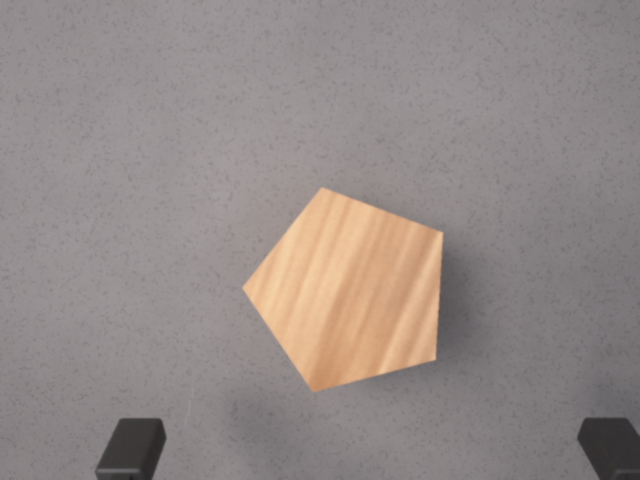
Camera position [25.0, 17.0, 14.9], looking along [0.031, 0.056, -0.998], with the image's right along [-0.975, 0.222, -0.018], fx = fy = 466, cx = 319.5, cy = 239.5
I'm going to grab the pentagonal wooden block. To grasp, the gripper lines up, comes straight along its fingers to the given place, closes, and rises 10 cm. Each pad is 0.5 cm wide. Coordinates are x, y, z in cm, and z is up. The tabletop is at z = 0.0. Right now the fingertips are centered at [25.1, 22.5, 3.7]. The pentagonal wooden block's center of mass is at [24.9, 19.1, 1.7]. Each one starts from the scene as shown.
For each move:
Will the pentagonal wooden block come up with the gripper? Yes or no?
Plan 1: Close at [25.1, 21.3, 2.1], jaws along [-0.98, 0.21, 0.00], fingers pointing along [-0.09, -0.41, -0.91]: No
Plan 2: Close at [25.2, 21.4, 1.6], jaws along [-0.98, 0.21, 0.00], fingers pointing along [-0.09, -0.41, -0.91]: No
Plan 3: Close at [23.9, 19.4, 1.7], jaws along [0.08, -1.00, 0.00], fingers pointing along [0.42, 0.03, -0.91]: Yes
